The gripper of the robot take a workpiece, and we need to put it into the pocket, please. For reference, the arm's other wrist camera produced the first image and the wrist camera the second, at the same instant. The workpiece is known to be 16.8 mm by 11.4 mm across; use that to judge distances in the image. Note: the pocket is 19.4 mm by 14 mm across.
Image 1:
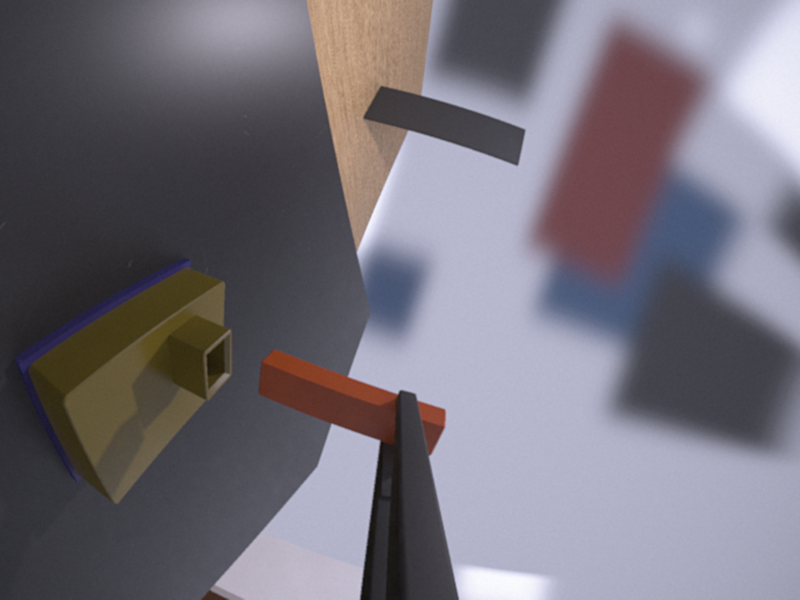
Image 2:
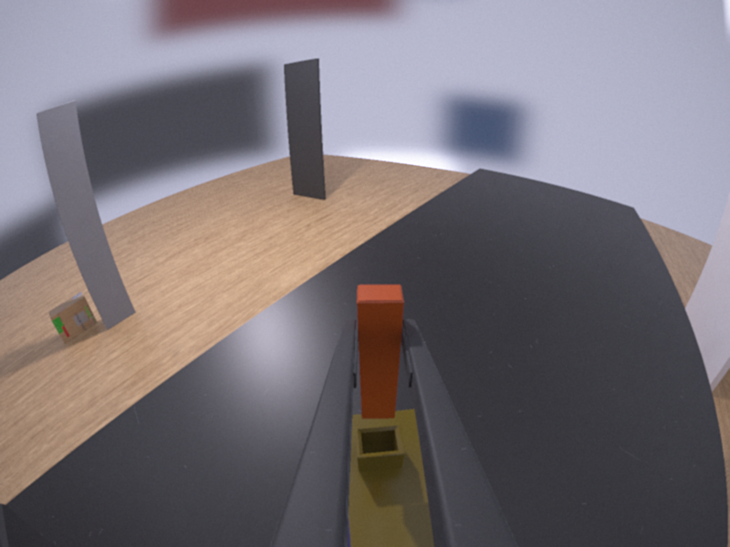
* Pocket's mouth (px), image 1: (219, 365)
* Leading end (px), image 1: (265, 371)
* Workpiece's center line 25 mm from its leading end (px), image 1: (319, 393)
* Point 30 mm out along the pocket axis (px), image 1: (282, 393)
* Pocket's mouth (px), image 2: (379, 440)
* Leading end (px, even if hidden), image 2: (377, 410)
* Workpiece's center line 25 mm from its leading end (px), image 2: (378, 380)
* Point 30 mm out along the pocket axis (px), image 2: (380, 410)
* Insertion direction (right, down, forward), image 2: [0.01, 0.85, 0.53]
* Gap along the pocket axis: 18.2 mm
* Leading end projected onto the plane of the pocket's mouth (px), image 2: (377, 428)
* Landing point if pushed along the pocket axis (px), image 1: (228, 355)
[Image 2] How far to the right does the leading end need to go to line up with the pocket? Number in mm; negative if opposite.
1.2
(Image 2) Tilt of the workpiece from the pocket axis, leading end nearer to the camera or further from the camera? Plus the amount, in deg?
0 deg
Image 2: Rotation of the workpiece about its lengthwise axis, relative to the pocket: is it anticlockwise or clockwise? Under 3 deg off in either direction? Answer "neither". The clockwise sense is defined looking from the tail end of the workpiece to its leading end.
Clockwise
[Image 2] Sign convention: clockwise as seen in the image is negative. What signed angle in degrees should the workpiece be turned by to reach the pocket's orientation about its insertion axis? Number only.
5
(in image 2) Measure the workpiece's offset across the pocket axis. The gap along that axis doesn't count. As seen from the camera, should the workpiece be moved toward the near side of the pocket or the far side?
near
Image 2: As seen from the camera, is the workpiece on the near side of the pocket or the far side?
far
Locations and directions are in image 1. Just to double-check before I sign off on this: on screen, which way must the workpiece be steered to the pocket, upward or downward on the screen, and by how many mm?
Downward, 5.7 mm
